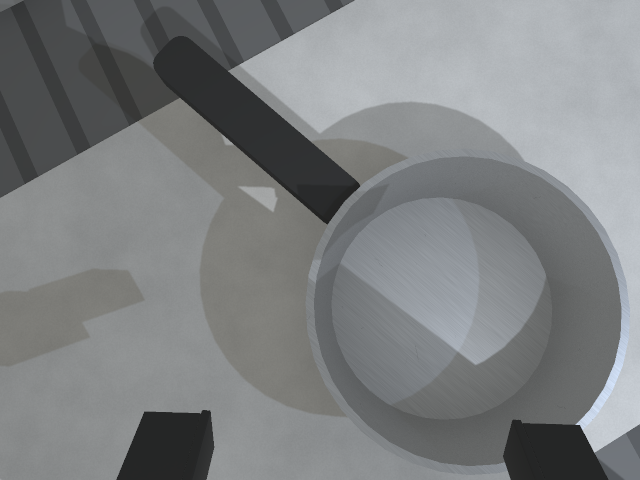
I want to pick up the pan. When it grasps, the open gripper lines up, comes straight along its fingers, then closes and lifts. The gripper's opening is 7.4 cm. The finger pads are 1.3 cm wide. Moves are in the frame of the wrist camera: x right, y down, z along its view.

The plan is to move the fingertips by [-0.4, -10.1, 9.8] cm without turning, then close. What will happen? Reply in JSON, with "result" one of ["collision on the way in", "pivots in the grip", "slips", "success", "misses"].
{"result": "misses"}

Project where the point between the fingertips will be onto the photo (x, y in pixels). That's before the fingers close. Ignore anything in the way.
[333, 119]

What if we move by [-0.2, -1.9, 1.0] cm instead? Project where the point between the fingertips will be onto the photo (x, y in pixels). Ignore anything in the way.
[348, 348]

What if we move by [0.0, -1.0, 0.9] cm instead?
[356, 383]

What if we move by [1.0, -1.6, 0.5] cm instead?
[396, 365]

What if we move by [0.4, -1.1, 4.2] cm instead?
[362, 353]

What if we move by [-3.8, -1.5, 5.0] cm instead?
[237, 335]

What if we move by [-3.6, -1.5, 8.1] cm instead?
[255, 323]
